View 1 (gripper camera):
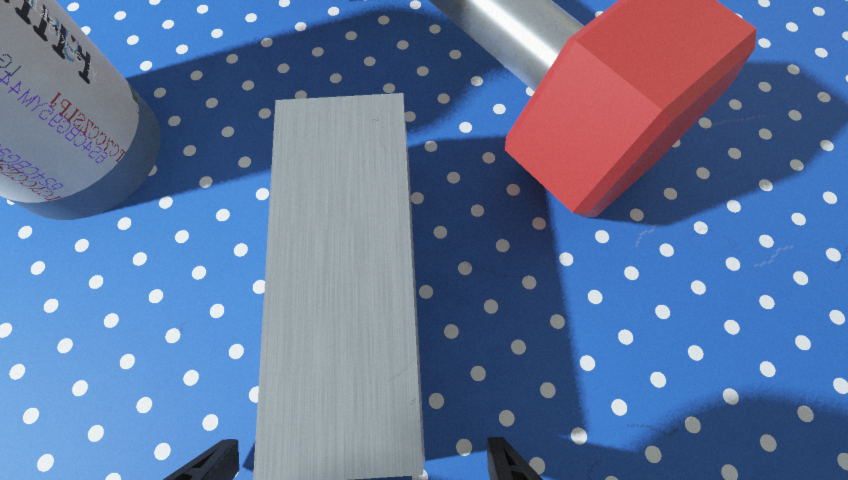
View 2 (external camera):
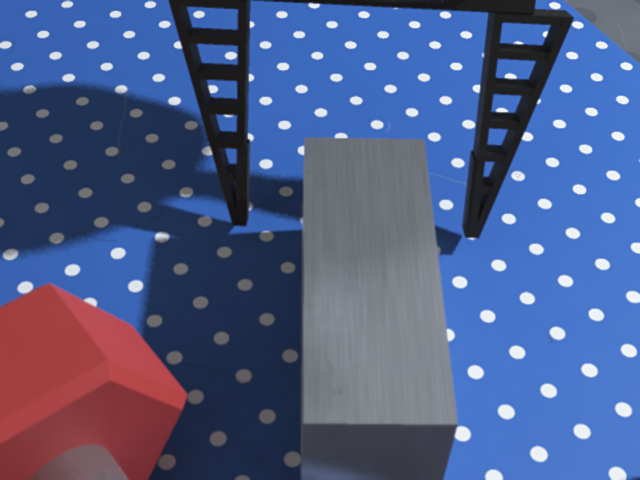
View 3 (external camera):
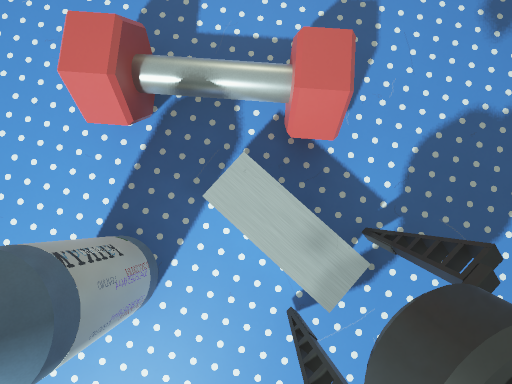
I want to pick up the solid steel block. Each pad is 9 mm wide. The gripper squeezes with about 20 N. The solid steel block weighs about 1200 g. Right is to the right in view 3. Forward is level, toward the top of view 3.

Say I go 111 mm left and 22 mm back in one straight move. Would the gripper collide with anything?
Yes.
